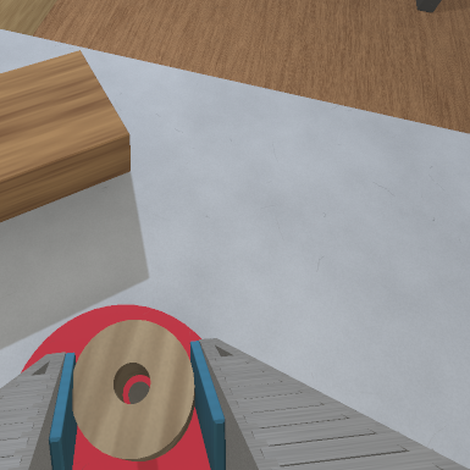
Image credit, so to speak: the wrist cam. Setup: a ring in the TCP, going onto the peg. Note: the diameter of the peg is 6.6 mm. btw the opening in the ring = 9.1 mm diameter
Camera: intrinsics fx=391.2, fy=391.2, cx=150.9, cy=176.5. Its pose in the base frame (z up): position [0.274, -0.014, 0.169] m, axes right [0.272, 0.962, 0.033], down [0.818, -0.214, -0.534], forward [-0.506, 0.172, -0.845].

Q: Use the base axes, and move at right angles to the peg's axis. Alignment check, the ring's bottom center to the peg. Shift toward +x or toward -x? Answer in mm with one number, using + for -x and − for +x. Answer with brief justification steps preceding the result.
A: Move to the right ≈ 0.2 mm, along [0.27, 0.96, 0.00]
Move toward the bottom of the picture ≈ 0.1 mm, along [0.96, -0.27, 0.00]
x: 0.2 × 0.27 + 0.1 × 0.96 = 0.2 mm
Answer: -0.2
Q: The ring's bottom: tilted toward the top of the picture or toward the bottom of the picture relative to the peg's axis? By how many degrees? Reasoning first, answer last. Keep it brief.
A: Bottom at [139, 393]
10 mm back along its center line: [134, 386]
If it were straight, that would be at [139, 390]
The difference has a component of 4.3 px toward the top of the picture
At about 4.51 px/mm, that's 4.3 / 4.51 = 1.0 mm
Its top leans asin(1.0 / 10) = 6° that way, so its bottom points toward the bottom of the picture
Answer: 6° down
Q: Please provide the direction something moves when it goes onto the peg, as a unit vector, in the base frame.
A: [0.00, 0.00, -1.00]
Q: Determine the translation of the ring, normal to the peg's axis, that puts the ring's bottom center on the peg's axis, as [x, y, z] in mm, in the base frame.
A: [0.1, 0.2, 0.0]
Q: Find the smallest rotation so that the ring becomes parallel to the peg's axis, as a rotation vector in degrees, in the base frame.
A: [-6, 7, 0]
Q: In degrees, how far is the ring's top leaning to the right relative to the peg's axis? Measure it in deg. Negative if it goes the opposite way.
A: -8
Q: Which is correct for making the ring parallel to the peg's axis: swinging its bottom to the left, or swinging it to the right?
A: left
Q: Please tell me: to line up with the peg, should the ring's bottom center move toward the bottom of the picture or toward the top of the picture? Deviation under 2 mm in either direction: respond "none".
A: none
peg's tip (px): [140, 394]
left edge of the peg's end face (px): [133, 394]
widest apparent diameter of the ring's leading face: 126 px
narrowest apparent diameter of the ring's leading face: 110 px
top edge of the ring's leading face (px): [140, 335]
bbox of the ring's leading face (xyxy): [84, 335, 195, 461]
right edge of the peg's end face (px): [146, 394]
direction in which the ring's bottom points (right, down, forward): [0.10, 0.61, 0.79]
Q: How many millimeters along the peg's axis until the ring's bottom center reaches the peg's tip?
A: Can't tell exactly when looking along the axis: probably 0 to 8 mm. A look from the side would settle it.
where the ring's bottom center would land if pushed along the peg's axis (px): [139, 393]
